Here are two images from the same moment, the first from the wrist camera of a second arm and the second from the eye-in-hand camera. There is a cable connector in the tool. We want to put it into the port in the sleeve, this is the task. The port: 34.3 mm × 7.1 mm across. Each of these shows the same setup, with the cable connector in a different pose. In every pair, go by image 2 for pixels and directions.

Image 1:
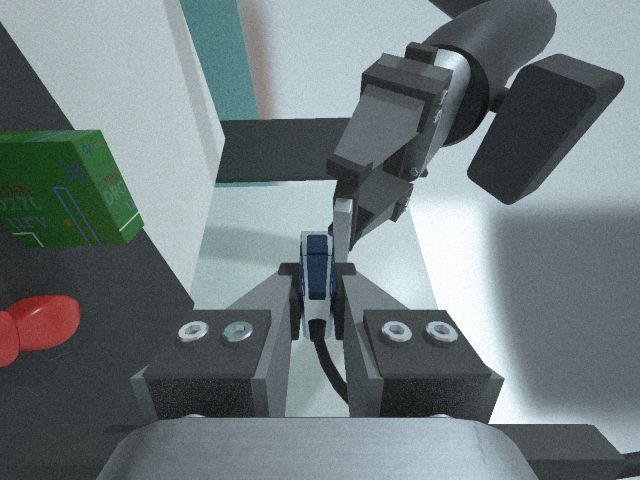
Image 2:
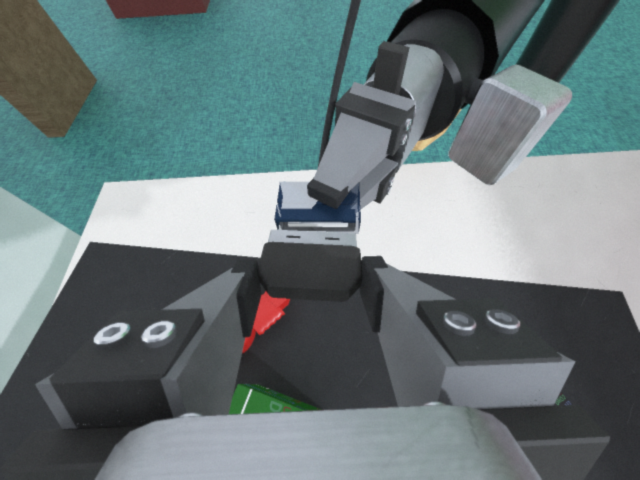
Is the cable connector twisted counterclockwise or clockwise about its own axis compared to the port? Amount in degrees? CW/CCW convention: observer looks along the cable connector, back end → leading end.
3° clockwise

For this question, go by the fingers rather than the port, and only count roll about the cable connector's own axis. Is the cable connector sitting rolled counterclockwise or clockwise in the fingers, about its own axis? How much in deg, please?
1° clockwise

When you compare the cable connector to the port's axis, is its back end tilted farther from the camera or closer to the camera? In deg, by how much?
12° closer

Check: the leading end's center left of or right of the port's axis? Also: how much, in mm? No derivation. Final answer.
1.7 mm left
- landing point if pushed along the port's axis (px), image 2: (314, 213)

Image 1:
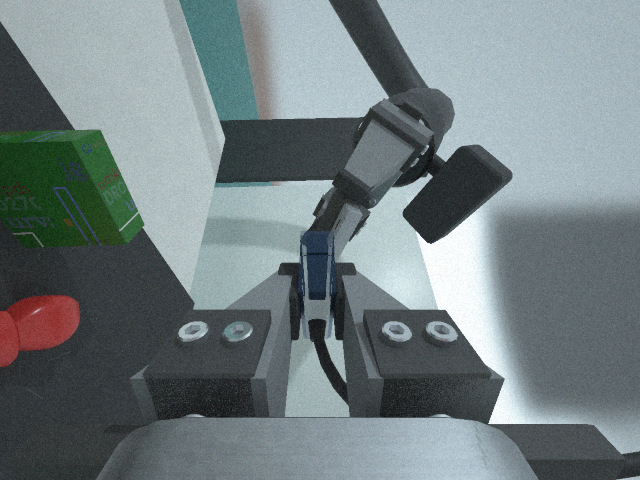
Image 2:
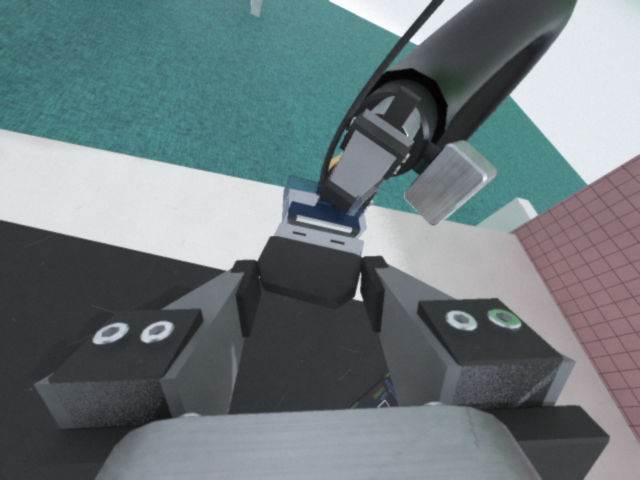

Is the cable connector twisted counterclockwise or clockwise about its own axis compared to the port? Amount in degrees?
23° counterclockwise

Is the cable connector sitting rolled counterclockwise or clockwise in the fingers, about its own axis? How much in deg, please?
2° counterclockwise

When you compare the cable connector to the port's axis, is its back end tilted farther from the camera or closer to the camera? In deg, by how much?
2° closer

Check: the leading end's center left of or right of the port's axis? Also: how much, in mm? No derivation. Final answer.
2.0 mm left
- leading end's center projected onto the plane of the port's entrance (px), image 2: (319, 209)

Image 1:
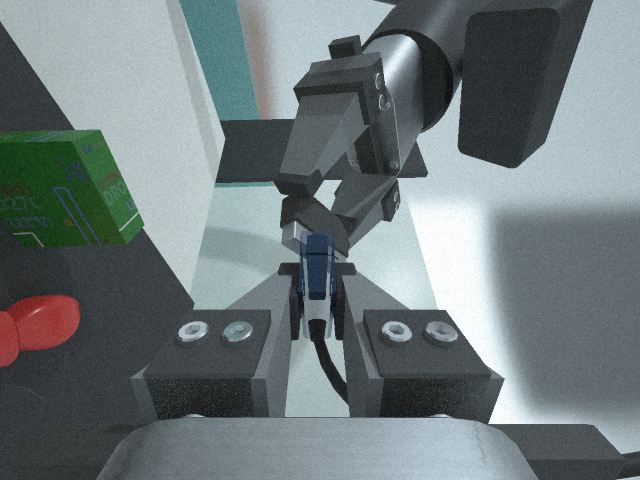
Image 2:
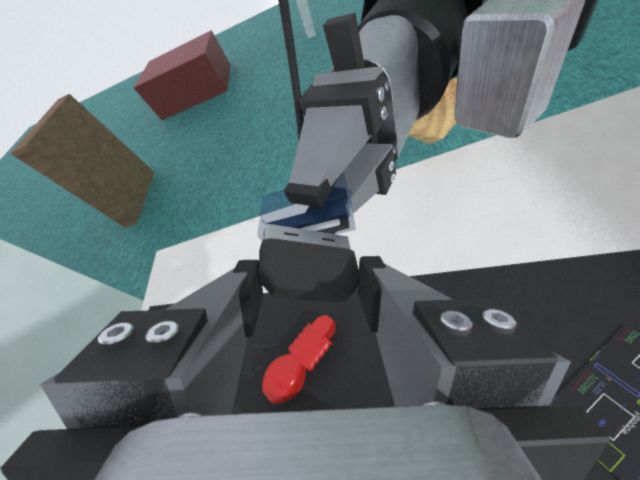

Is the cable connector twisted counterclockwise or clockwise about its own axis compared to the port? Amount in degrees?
38° clockwise

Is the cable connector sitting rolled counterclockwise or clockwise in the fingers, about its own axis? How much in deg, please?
19° clockwise

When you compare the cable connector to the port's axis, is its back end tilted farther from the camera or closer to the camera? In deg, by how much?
2° closer

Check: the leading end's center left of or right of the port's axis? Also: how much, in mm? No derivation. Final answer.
0.1 mm right
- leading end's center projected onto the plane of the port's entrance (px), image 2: (306, 233)

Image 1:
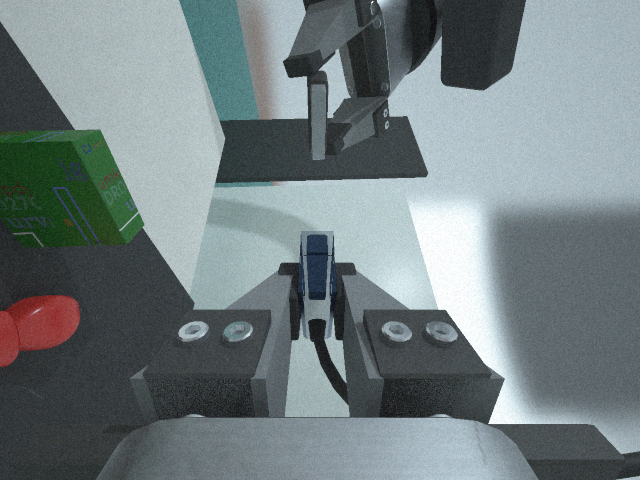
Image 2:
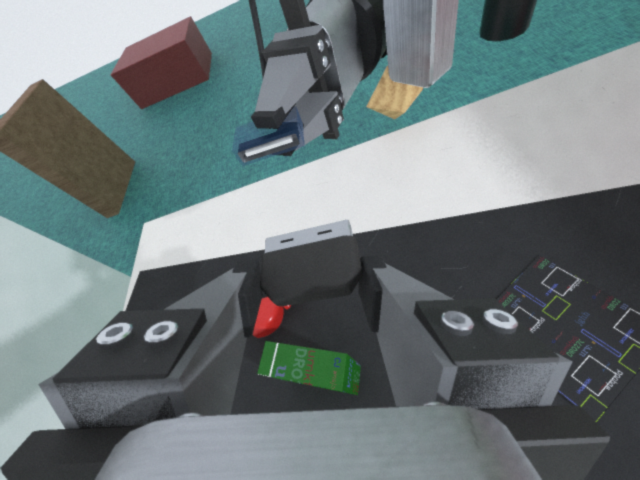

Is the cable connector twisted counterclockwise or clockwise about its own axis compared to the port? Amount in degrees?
0°

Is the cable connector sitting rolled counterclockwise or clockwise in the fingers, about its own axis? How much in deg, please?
17° counterclockwise

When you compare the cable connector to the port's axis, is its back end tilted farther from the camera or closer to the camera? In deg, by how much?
2° farther

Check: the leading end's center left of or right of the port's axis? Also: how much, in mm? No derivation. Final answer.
17.2 mm right
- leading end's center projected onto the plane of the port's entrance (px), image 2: (300, 137)
